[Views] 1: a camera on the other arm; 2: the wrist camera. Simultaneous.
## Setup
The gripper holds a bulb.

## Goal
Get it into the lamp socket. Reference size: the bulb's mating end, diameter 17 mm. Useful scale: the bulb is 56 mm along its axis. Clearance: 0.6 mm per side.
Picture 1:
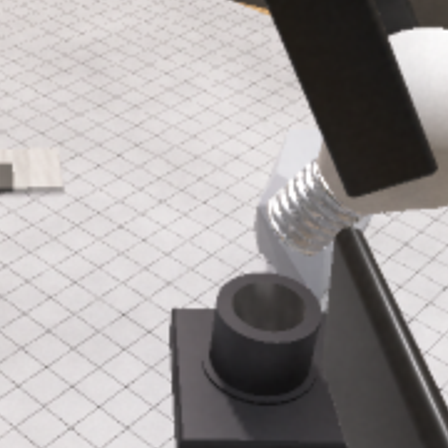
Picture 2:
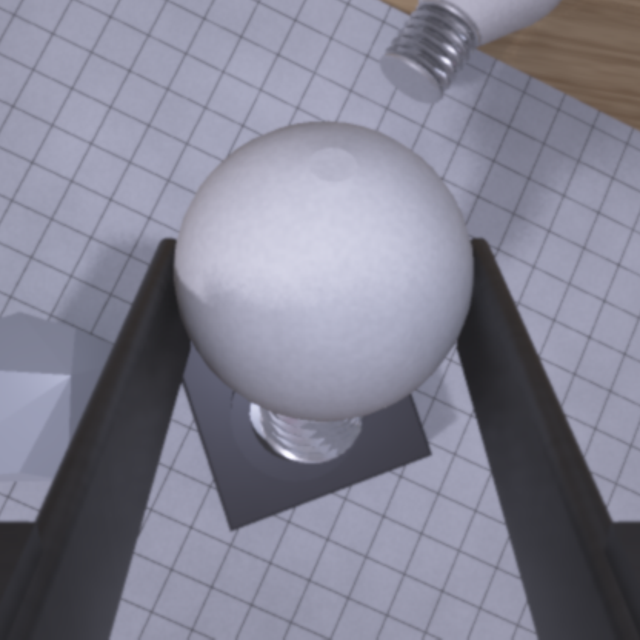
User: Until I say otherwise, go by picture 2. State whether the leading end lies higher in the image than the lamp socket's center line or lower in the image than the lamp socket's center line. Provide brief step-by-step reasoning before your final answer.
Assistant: Leading end at (310, 416), lamp socket at (297, 413)
Gap along the axis ≈ 24.8 mm
Pushed straight in, it lands at (298, 401)
Its miss has a component of 11.8 px up in the image
Scale that way ≈ 5.23 px/mm
Offset = 11.8 / 5.23 = 2.3 mm
=> Higher

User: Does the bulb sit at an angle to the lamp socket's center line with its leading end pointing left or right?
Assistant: Right

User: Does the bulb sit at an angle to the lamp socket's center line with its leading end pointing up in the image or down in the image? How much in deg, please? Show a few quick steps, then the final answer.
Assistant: Leading end at (310, 416)
50 mm back along its center line: (329, 205)
If it were straight, that would be at (361, 477)
The difference has a component of 269.6 px up in the image
At about 9.67 px/mm, that's 269.6 / 9.67 = 27.9 mm
Its tail end leans asin(27.9 / 50) = 34° that way, so its leading end points down in the image
=> Down, 34°
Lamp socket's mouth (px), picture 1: (268, 306)
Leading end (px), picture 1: (293, 226)
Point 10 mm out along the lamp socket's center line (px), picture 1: (274, 274)
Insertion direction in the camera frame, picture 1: [-0.05, 0.79, 0.61]
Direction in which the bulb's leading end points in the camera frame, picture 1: [-0.58, 0.55, 0.60]
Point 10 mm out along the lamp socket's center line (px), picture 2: (301, 419)
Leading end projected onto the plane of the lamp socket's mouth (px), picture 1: (277, 308)

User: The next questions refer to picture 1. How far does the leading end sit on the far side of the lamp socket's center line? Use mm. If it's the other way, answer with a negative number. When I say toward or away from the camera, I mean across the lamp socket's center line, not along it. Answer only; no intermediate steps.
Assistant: -0.4

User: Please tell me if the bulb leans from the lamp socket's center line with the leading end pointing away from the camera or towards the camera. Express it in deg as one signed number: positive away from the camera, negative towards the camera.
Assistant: 1
